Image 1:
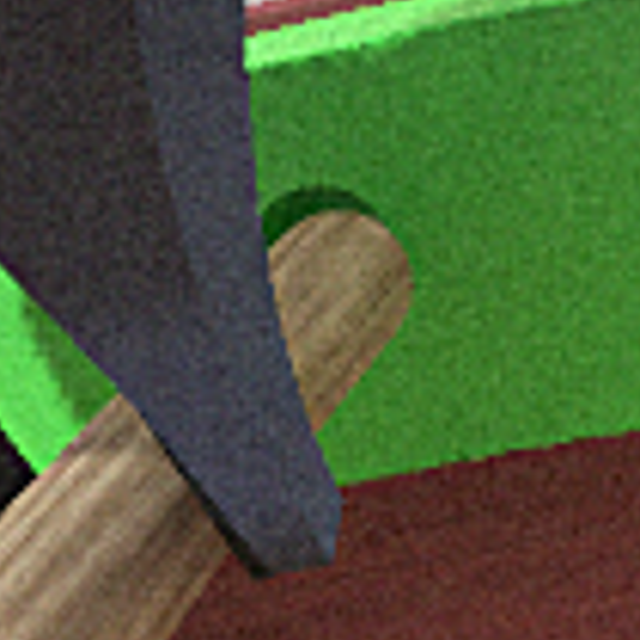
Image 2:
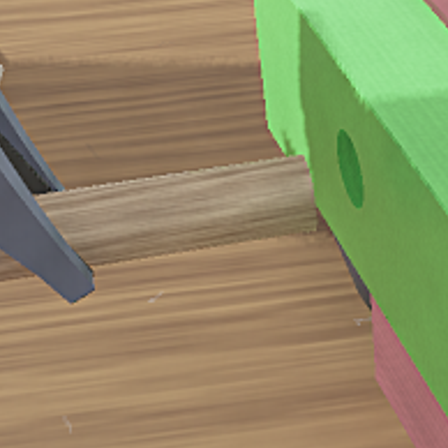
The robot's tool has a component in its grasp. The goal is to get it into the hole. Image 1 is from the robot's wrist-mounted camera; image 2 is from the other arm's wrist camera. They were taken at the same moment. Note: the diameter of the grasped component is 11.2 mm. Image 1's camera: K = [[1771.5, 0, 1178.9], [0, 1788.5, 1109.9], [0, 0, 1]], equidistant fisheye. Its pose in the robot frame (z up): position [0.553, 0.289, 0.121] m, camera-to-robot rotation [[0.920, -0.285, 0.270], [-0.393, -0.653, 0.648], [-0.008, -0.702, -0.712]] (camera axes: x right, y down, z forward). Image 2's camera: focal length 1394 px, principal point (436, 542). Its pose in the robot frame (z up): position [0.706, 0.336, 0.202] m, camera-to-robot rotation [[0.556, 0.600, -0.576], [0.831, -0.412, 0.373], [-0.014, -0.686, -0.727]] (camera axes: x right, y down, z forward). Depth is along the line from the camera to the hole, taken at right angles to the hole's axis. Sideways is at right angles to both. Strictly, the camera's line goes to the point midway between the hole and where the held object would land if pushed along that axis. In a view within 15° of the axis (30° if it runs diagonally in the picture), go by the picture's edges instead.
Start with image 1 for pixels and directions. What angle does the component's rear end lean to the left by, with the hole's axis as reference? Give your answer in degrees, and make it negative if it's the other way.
5
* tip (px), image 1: (339, 284)
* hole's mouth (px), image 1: (318, 261)
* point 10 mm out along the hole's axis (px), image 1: (287, 303)
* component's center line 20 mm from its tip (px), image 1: (243, 389)
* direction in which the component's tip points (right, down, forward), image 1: [-0.09, -0.70, 0.71]
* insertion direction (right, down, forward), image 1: [-0.20, -0.70, 0.69]
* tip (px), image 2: (308, 192)
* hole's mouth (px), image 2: (350, 169)
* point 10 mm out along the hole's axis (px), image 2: (287, 183)
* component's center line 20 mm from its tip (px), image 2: (175, 213)
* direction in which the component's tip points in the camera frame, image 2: [0.96, -0.20, 0.19]
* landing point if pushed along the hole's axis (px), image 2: (357, 181)
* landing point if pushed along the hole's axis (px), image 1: (361, 252)
